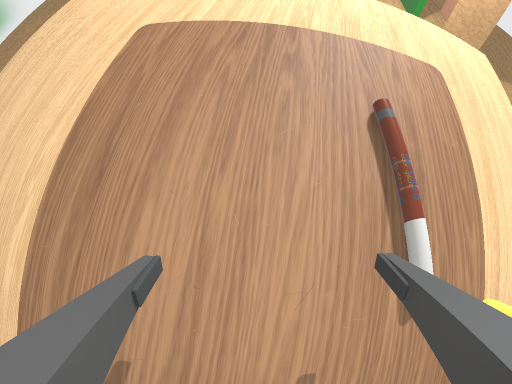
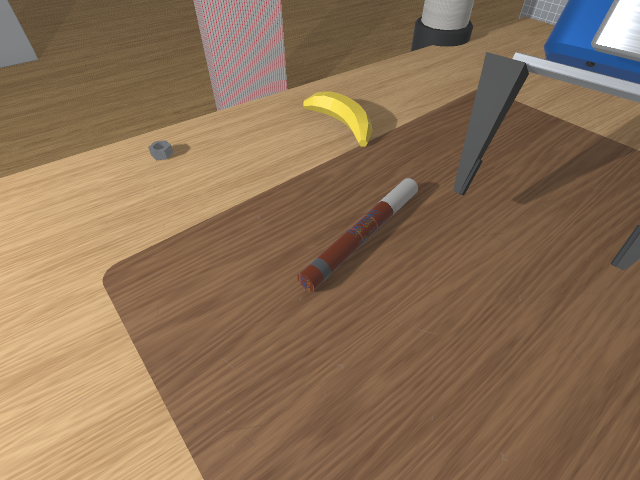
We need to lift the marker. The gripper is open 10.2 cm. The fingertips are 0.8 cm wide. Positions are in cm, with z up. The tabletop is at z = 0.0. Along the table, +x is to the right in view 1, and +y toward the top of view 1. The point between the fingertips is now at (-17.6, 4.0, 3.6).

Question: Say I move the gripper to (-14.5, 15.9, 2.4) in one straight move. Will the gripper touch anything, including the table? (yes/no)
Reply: no
